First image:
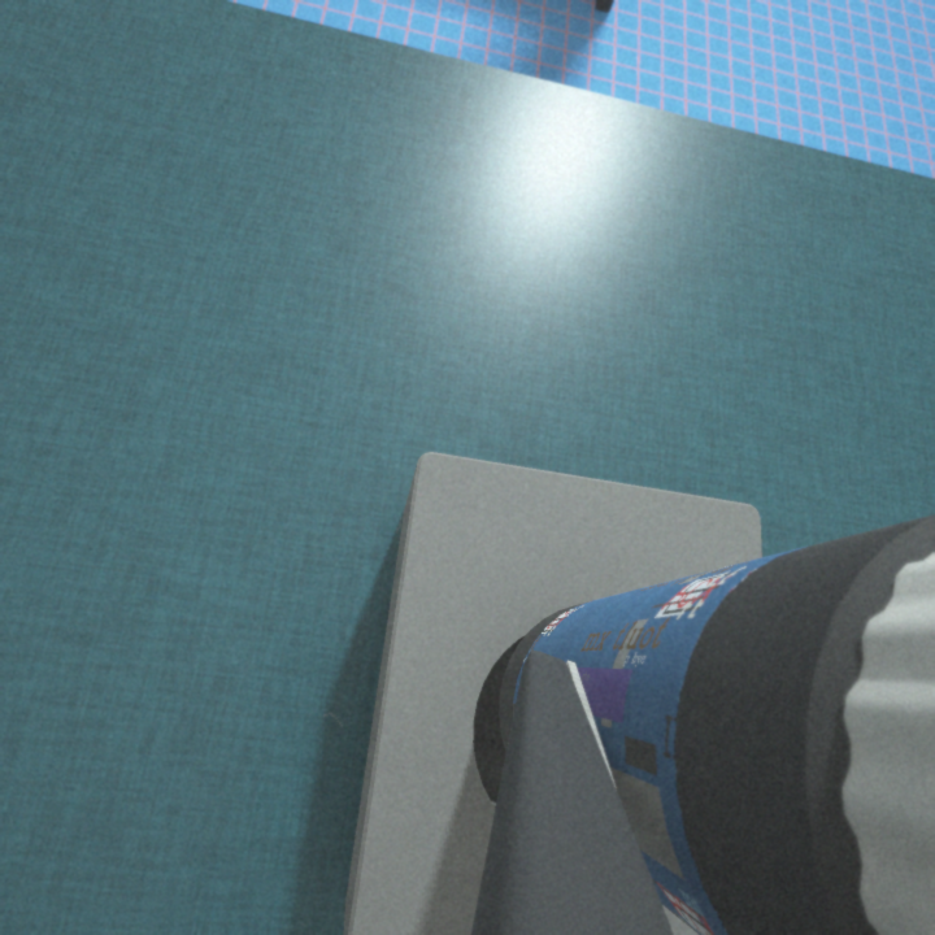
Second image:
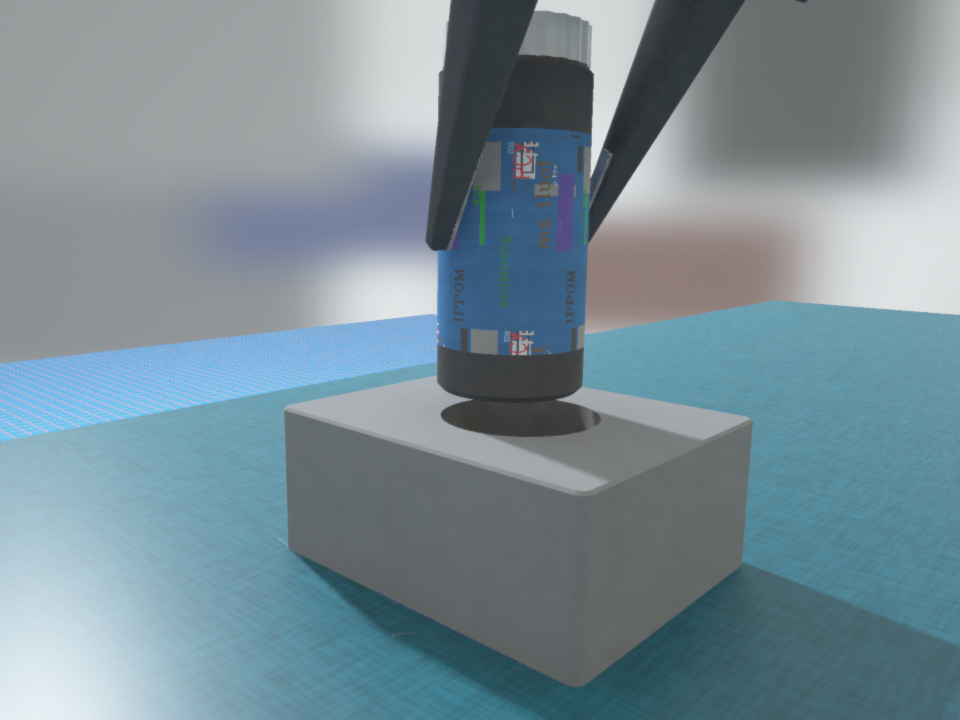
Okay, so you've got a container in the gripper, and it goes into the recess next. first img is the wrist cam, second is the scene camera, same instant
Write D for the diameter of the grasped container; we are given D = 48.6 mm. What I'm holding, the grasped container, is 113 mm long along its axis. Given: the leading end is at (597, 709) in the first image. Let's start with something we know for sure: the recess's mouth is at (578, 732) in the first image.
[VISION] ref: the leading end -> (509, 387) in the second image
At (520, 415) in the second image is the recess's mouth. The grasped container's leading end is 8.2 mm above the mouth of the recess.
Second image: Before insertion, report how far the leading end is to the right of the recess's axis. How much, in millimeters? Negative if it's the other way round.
-4
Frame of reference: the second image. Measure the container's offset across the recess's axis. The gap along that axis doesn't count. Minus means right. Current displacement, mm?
4 mm
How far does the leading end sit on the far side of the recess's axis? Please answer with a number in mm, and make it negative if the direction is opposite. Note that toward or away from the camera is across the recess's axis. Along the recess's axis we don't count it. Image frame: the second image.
5
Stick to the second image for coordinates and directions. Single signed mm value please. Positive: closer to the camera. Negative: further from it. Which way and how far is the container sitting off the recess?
-5
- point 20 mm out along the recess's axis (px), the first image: (611, 743)
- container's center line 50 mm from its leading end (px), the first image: (719, 735)
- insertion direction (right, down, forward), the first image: [-0.17, 0.29, 0.94]
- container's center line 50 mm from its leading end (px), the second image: (512, 236)
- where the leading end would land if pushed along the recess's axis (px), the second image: (508, 411)
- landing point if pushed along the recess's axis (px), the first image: (585, 706)
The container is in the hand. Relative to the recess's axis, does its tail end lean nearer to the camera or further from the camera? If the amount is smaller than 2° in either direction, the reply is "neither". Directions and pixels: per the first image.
neither
